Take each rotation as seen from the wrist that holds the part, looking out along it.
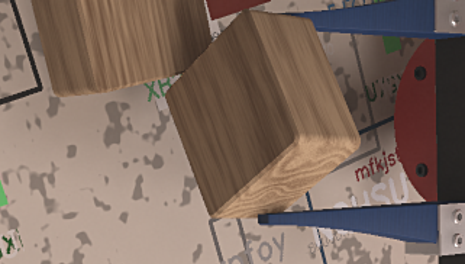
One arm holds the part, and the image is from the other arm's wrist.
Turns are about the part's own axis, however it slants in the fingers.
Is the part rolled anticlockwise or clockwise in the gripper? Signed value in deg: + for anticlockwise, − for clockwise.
-31

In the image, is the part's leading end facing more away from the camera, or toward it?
toward

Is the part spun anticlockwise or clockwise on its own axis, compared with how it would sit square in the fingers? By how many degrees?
clockwise, 31°
